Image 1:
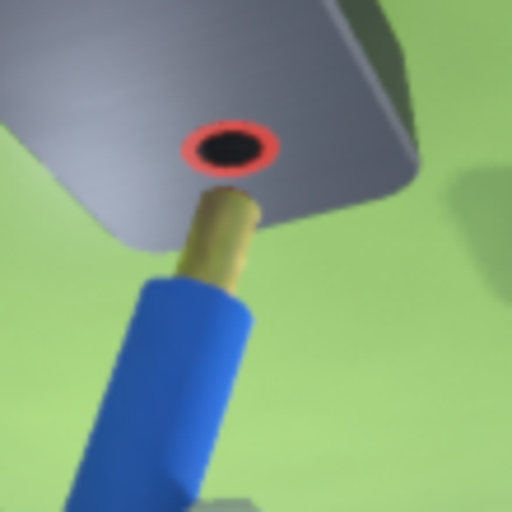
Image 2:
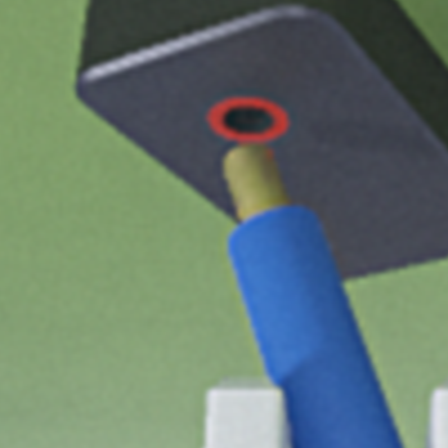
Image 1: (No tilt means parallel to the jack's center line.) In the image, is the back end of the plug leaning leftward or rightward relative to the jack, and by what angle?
Leftward, 19°

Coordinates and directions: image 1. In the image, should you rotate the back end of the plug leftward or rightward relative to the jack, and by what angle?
Rightward, 19°

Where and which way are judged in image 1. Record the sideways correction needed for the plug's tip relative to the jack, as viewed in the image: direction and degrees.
Left, 19°
